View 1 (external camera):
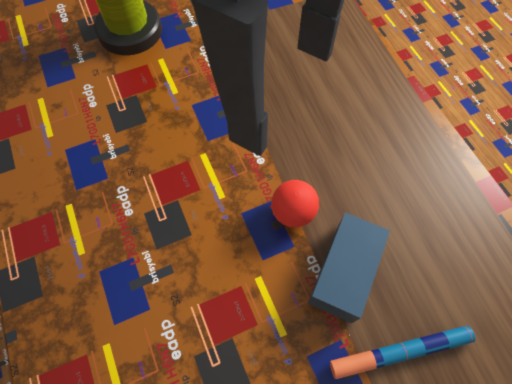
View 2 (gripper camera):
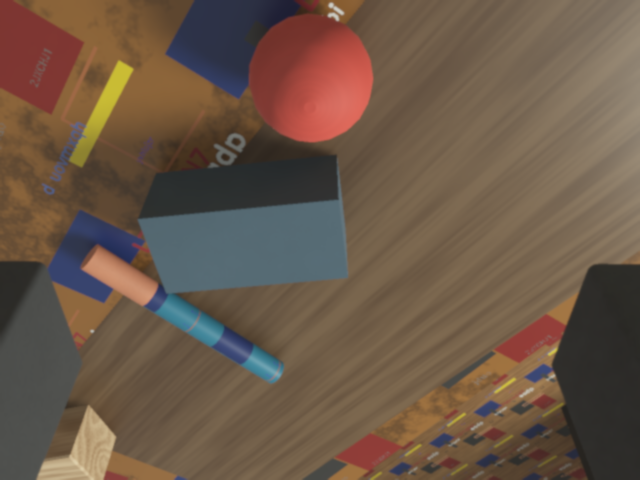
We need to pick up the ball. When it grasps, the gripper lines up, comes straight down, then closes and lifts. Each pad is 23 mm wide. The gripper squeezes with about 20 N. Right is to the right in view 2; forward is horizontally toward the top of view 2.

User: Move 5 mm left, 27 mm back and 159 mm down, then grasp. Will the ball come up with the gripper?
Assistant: Yes

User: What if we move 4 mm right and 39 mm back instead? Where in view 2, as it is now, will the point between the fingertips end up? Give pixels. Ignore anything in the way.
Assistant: [336, 442]

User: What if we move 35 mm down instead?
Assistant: [317, 201]

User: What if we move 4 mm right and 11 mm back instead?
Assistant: [340, 360]

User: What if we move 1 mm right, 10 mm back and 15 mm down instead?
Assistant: [322, 297]

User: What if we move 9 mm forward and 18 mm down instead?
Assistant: [317, 213]

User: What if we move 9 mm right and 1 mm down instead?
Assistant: [370, 311]
